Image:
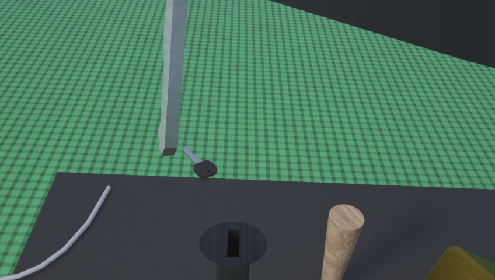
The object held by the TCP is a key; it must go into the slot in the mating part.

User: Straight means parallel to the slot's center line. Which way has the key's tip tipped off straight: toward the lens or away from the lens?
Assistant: Toward the lens, by 6.0°.
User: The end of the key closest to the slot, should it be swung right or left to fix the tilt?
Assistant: It should be swung right.
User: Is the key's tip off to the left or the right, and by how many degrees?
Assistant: The left, 4.8°
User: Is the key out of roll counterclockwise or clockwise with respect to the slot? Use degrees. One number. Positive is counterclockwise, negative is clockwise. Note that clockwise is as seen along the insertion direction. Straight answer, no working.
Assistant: 16.2
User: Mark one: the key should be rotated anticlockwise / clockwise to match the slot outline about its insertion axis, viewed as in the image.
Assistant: clockwise
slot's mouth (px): [233, 243]
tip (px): [166, 152]
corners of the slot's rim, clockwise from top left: [227, 229], [239, 230], [239, 257], [226, 257]
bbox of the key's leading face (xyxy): [159, 149, 173, 155]
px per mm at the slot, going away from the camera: 3.1
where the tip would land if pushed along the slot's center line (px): [170, 241]
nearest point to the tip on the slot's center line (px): [236, 154]
